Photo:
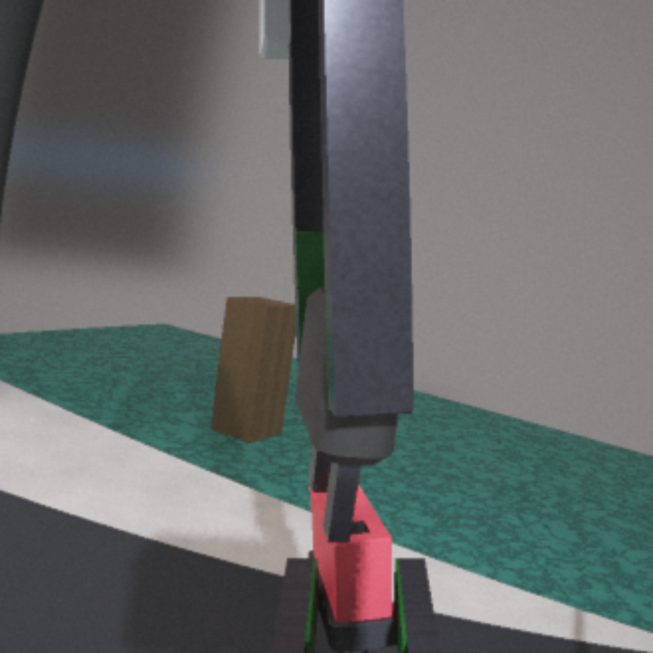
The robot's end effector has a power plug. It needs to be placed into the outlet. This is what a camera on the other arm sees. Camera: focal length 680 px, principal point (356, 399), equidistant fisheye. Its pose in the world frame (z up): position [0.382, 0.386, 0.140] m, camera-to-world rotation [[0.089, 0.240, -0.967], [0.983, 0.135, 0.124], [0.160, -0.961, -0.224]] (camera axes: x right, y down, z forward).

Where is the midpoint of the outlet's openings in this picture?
(346, 508)
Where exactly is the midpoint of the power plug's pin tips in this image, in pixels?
(326, 510)
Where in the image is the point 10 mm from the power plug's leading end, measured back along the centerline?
(333, 463)
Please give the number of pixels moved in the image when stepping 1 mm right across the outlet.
4.6
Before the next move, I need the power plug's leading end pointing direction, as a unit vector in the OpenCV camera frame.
[-0.14, 0.95, 0.26]
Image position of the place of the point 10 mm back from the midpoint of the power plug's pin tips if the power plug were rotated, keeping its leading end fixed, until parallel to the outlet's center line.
(324, 461)
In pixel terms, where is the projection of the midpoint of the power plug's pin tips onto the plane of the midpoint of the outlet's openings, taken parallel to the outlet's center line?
(327, 530)
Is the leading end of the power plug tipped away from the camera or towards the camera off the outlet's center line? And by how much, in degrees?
4 degrees away
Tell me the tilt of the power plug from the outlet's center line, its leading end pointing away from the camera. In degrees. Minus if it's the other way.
4
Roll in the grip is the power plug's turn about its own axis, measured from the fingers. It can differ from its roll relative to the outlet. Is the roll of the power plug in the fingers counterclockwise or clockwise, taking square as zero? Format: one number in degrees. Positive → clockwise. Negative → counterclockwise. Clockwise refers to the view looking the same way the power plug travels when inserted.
0
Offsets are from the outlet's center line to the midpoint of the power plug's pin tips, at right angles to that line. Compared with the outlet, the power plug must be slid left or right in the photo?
Right
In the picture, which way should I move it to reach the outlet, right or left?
right
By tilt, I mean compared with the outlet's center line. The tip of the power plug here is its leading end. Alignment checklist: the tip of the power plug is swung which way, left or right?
left
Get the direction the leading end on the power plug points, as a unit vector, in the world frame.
[-0.04, 0.02, -1.00]
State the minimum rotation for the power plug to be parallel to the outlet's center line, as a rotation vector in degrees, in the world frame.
[9, -5, 0]
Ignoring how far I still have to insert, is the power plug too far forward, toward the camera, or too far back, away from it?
It's too far forward.
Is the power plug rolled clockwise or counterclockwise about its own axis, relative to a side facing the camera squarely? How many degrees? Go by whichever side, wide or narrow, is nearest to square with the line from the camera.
12 degrees counterclockwise
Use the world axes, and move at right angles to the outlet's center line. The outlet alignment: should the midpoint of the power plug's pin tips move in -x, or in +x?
-x
